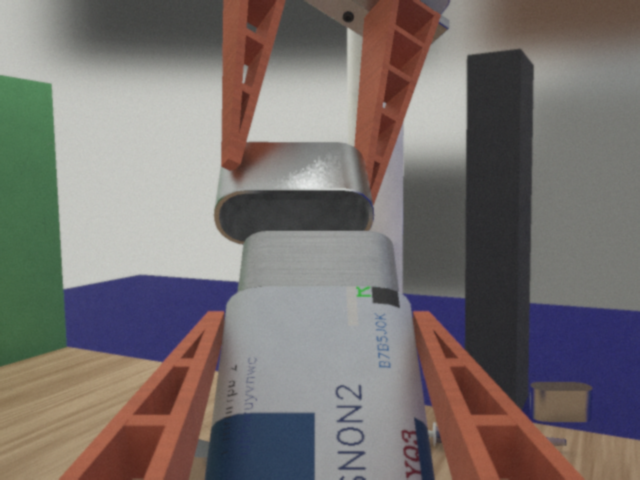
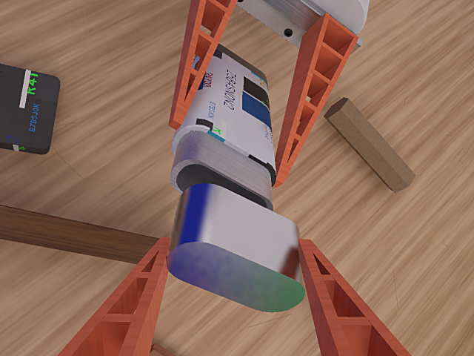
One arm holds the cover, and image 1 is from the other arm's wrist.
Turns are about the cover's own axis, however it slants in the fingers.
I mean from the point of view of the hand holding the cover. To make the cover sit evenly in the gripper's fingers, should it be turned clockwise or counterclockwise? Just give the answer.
counterclockwise
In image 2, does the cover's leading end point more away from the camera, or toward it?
away
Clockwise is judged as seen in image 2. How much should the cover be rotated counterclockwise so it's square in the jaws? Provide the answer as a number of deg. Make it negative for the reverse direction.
31
